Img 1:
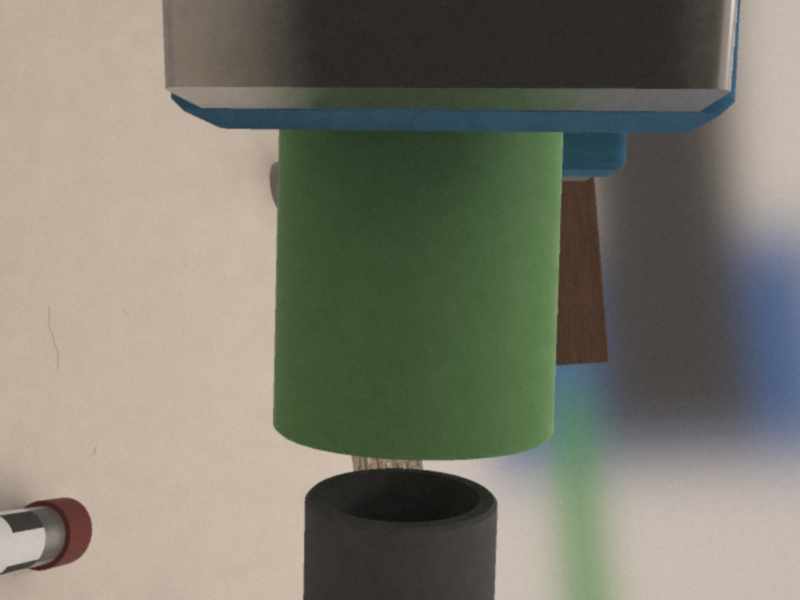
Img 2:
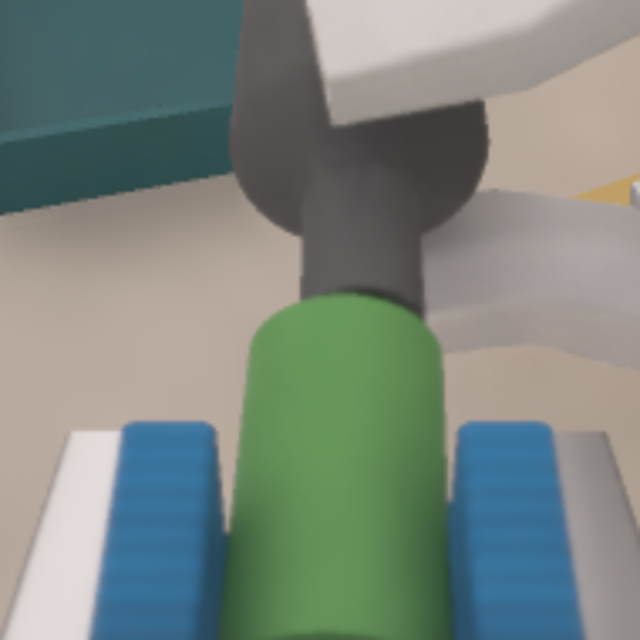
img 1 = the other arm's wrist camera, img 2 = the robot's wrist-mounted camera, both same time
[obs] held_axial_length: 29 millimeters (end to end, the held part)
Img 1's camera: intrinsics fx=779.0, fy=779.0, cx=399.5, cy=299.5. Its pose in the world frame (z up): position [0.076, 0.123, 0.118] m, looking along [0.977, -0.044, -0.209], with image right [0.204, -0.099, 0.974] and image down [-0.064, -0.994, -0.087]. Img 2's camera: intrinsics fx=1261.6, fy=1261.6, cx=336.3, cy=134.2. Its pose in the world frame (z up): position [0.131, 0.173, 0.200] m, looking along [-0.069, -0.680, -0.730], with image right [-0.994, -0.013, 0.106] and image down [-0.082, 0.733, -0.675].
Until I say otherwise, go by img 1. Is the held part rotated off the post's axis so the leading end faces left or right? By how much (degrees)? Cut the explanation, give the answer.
0°

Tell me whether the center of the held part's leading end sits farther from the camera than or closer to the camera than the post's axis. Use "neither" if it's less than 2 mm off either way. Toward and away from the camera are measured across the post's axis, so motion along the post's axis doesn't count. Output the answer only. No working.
neither

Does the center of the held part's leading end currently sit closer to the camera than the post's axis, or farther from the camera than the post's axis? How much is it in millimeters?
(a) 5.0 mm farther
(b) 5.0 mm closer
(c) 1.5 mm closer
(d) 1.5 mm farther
d

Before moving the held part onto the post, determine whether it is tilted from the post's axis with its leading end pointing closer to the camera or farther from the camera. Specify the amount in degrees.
closer, 2°

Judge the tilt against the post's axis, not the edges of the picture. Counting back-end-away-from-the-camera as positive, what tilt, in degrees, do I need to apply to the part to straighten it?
-2 degrees
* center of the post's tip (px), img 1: (401, 494)
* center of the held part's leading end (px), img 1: (412, 428)
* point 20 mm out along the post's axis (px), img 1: (409, 152)
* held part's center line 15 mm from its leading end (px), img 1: (419, 180)
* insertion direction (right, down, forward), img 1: [-0.02, 1.00, 0.07]
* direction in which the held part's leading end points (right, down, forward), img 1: [-0.03, 1.00, 0.04]
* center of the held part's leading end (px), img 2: (345, 358)
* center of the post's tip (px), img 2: (363, 330)
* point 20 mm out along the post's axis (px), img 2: (367, 529)
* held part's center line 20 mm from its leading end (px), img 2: (337, 569)
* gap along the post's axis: 3.6 mm
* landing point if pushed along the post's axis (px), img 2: (345, 326)
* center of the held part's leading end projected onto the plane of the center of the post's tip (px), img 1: (411, 486)
